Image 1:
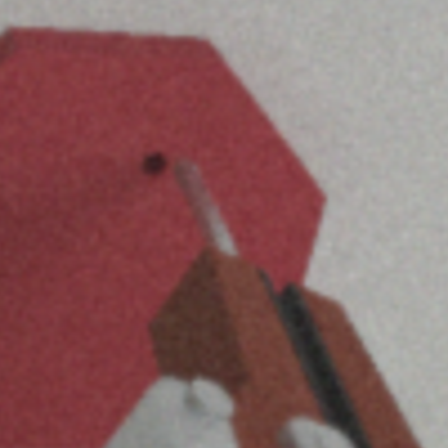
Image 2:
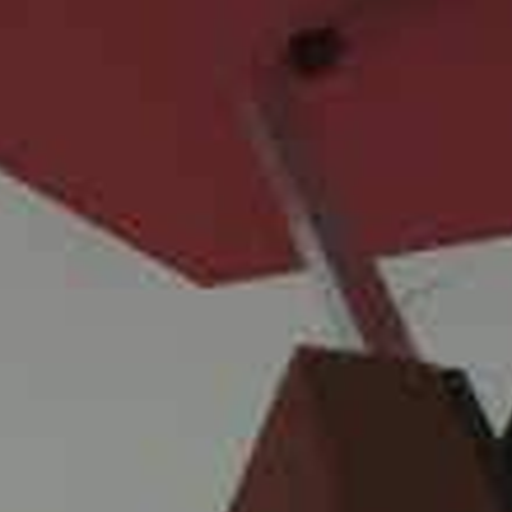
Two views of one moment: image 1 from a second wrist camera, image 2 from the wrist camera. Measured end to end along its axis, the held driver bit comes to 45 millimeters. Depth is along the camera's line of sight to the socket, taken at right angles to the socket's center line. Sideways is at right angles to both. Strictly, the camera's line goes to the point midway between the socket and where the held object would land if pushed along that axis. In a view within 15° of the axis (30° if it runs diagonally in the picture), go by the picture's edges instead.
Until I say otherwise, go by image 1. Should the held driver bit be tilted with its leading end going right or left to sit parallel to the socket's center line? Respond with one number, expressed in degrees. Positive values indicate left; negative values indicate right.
1

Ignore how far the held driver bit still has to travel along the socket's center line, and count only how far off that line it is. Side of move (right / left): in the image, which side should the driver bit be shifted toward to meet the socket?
Left

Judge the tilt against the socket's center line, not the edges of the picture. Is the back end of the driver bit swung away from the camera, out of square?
No

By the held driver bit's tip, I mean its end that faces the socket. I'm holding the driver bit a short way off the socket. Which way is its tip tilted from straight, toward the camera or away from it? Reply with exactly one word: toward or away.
away

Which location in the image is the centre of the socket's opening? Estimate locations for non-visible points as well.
(154, 164)

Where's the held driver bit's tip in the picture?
(183, 167)

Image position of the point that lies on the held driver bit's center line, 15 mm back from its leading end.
(208, 220)

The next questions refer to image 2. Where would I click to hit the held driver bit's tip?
(267, 102)

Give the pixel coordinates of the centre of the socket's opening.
(316, 54)

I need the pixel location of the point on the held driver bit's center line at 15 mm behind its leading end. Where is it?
(331, 242)

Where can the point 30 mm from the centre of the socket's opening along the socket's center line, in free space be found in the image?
(438, 342)

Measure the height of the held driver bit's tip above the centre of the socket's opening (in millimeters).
2.6

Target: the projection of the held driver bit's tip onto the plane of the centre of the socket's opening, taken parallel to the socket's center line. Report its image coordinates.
(258, 80)

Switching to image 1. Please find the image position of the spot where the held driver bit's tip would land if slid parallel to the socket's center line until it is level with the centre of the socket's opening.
(178, 158)

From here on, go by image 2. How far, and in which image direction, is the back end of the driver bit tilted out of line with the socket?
2° to the right
